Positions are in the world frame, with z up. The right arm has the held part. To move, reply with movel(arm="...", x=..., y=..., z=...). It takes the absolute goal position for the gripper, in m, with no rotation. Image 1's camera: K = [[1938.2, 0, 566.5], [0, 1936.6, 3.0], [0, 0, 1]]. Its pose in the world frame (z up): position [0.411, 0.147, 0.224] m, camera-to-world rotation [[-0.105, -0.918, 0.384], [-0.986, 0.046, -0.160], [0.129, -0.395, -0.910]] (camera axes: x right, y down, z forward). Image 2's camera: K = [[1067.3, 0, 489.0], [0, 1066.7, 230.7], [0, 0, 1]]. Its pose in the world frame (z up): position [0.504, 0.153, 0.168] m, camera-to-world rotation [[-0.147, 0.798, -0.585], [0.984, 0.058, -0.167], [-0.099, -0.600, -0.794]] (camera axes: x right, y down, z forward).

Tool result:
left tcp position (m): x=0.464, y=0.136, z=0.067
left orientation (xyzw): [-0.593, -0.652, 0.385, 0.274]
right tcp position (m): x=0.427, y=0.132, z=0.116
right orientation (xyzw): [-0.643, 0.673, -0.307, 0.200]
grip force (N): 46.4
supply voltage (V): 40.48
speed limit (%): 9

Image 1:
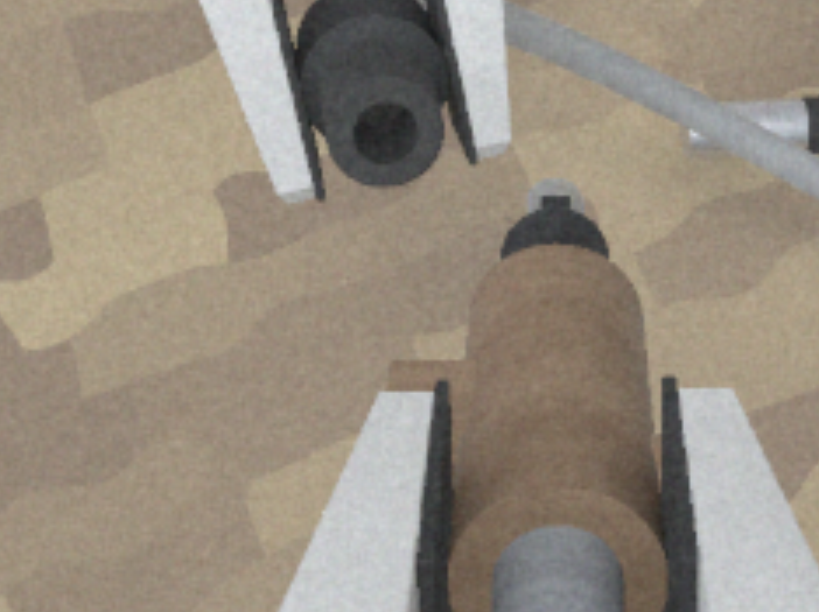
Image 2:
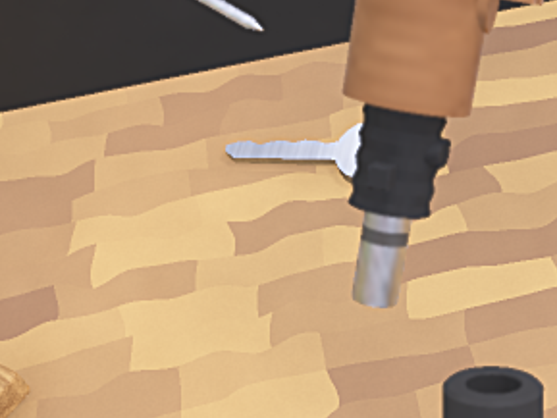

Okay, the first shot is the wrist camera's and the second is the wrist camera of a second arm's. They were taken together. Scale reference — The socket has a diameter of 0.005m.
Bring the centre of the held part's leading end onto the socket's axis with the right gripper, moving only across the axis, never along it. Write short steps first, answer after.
Now at x=0.427, y=0.132, z=0.116
Move by x=0.003, y=0.012, z=0.003
x: 0.427 + 0.003 = 0.430
y: 0.132 + 0.012 = 0.144
z: 0.116 + 0.003 = 0.119
=> movel(arm="right", x=0.430, y=0.144, z=0.119)
